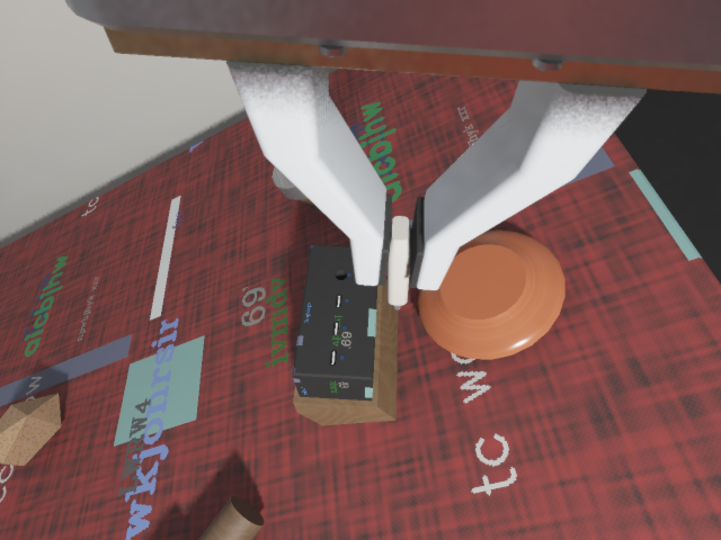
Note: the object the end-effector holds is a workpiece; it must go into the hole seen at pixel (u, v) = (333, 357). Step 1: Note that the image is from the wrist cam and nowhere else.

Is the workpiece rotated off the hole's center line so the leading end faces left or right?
Right
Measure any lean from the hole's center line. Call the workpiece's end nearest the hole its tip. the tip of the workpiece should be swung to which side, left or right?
left
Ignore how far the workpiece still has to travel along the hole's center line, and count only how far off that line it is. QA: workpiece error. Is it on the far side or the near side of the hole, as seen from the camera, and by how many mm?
Near side, 5.6 mm
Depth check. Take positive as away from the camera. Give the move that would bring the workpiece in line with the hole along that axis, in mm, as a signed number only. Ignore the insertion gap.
+5.6
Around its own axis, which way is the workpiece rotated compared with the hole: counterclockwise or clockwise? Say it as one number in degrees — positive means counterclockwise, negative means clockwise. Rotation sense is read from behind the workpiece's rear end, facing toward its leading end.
-1
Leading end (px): (397, 300)
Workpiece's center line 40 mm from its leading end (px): (400, 232)
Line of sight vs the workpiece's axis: 29°
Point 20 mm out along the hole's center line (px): (331, 340)
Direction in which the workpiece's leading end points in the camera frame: [0.04, 0.54, 0.84]
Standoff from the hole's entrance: 66.8 mm
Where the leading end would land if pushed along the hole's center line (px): (388, 368)
